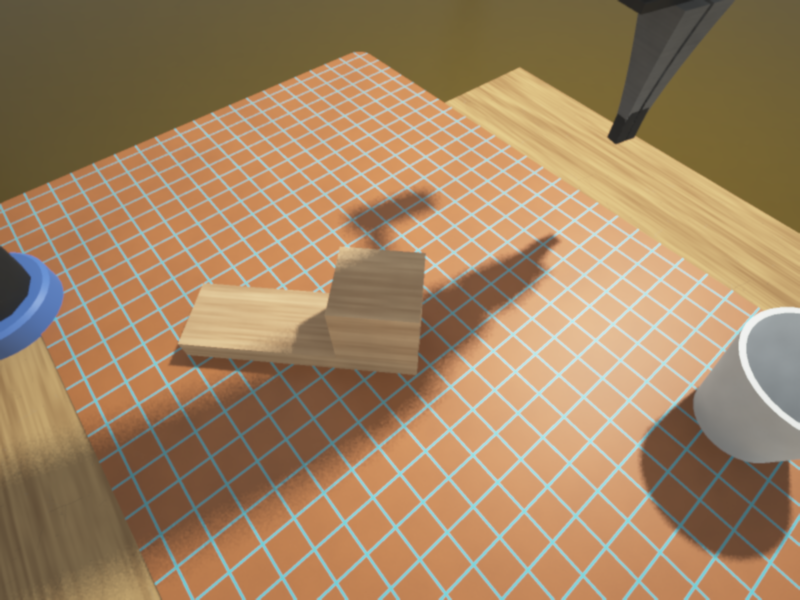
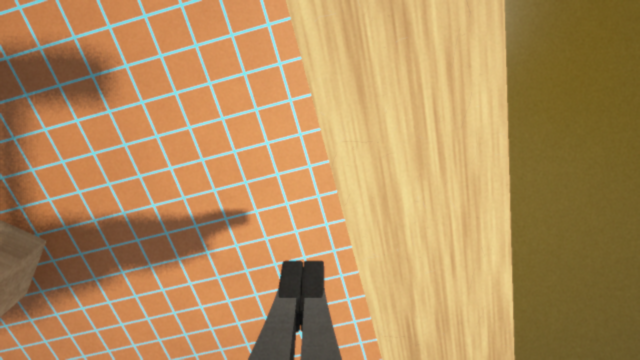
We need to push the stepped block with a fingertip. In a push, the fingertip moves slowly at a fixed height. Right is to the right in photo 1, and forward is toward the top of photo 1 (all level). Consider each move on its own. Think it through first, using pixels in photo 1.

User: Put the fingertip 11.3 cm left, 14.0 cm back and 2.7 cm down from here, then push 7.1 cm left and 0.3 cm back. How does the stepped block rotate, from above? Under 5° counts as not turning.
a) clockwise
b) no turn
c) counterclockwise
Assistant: Center of mass: (342, 317)
Path: (483, 315) to (370, 319)
Looking along the push, its line passes 1.8 cm left of the center of mass.
Pushing on the left turns it clockwise.
Answer: a

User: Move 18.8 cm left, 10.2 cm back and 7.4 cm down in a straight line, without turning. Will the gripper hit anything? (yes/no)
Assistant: Path of the gripper's tip: (620, 137) to (369, 306)
Height above the table: 7.9 cm to 0.5 cm
After 19.7 cm, a finger hits the stepped block at (389, 250).
Answer: yes

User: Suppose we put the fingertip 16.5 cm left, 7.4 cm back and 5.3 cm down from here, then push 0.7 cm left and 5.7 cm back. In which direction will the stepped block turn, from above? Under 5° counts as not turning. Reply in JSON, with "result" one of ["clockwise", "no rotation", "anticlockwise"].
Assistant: Center of mass: (342, 317)
Path: (400, 260) to (390, 325)
Looking along the push, its line passes 3.4 cm left of the center of mass.
Pushing on the left turns it clockwise.
Answer: {"result": "clockwise"}

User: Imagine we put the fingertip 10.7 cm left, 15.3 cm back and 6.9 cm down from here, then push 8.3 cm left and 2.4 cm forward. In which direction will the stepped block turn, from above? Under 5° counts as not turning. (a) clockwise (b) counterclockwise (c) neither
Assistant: Center of mass: (342, 317)
Path: (485, 364) to (366, 334)
Looking along the push, its line passes 0.1 cm right of the center of mass.
That leaves almost no lever to turn it.
Answer: c

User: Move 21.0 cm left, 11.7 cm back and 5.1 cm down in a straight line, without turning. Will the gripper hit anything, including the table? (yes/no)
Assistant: Path of the gripper's tip: (620, 137) to (336, 306)
Height above the table: 7.9 cm to 2.7 cm
After 19.5 cm, a finger hits the stepped block at (387, 250).
Answer: yes
